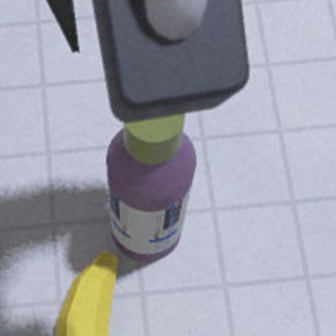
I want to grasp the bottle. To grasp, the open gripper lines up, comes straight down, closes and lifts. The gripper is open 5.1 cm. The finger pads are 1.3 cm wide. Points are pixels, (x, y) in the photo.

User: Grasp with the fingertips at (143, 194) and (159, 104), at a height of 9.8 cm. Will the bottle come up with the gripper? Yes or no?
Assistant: Yes
